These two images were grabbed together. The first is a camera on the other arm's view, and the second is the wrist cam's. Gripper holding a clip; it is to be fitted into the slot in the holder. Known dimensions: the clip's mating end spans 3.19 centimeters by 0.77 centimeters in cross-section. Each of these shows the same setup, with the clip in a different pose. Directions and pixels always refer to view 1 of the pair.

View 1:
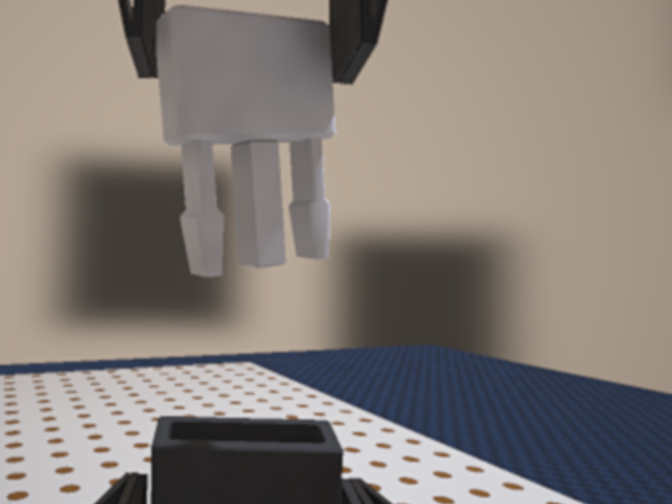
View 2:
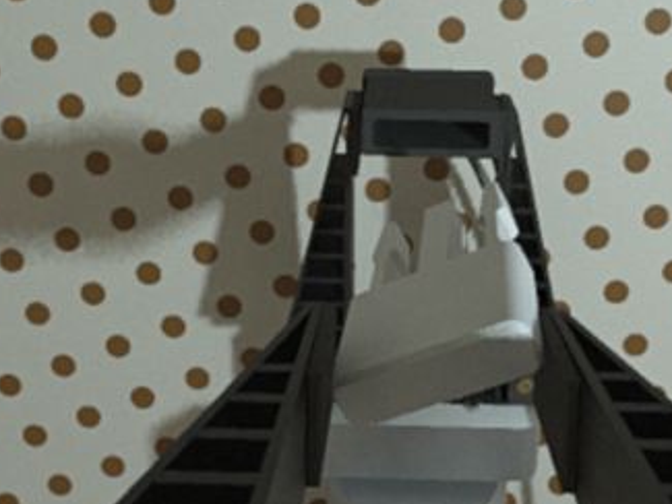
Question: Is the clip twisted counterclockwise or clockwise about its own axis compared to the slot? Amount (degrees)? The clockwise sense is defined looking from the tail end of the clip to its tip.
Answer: counterclockwise, 28°

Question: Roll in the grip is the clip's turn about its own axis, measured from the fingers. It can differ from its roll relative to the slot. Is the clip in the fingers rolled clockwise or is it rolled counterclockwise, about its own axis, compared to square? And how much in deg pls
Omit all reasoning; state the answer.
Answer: counterclockwise, 28°

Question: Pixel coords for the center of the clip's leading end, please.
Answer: [262, 265]

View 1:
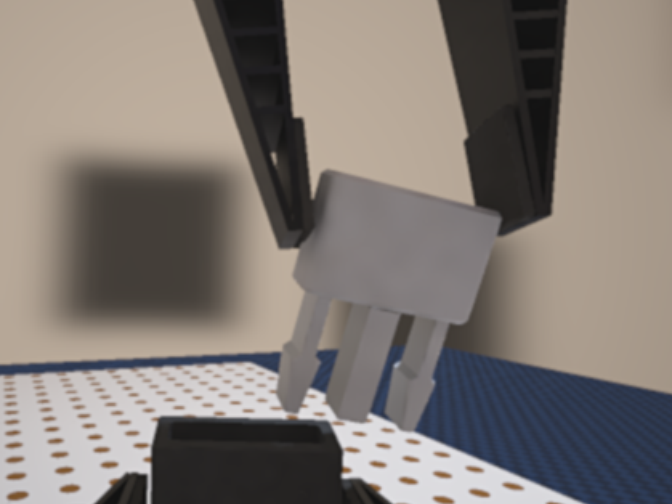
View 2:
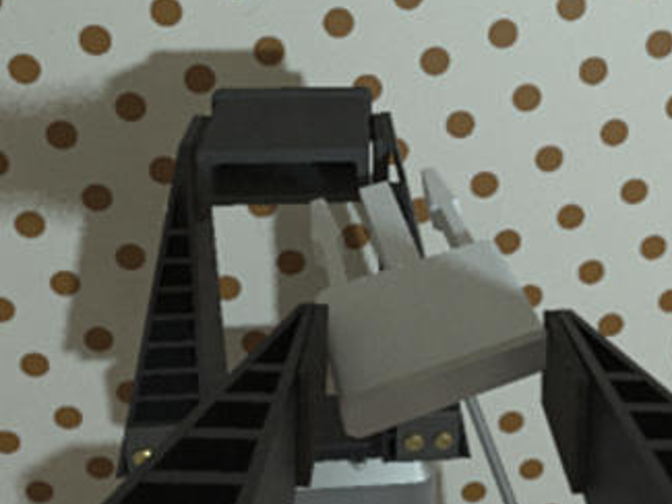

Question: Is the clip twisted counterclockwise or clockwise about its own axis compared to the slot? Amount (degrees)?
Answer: counterclockwise, 9°

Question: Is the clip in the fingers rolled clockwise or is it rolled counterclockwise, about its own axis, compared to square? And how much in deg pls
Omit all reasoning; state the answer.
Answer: counterclockwise, 8°

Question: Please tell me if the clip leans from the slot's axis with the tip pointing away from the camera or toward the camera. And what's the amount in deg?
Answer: away, 2°

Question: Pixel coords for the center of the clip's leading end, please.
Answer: [343, 412]

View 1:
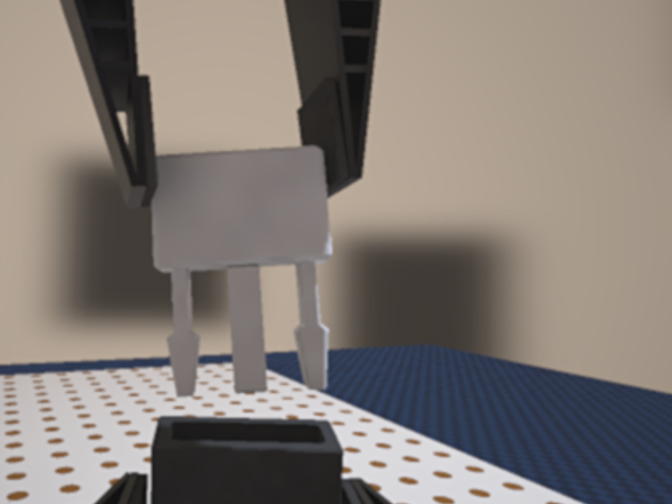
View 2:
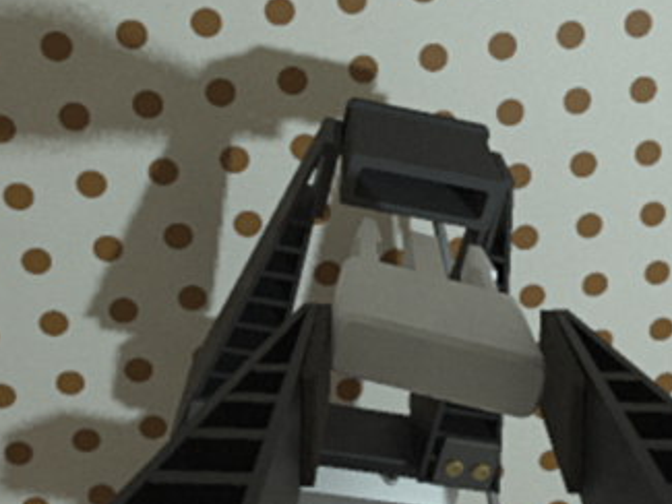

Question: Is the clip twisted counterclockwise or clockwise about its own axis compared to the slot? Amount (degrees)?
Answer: clockwise, 2°

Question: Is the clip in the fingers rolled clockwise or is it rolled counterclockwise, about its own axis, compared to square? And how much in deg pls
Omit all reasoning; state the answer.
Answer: clockwise, 14°

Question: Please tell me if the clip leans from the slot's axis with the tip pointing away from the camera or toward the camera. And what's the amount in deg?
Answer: toward, 13°

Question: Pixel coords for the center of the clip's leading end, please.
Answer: [250, 390]

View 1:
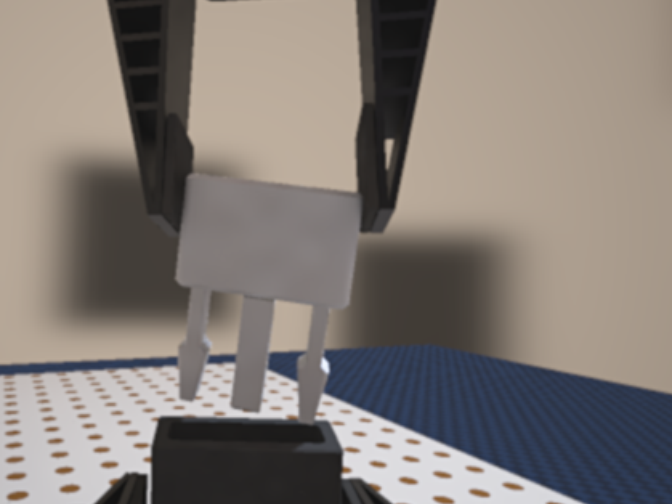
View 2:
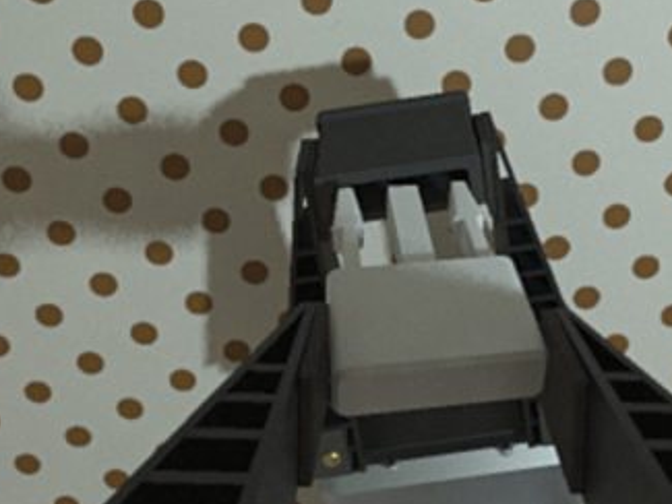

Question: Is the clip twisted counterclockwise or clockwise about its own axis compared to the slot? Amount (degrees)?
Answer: clockwise, 10°

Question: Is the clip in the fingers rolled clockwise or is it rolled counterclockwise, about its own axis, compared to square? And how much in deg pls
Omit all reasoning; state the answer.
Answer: 0°

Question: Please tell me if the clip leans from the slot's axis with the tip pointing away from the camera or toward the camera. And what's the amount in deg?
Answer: away, 1°

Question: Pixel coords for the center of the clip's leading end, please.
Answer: [246, 404]
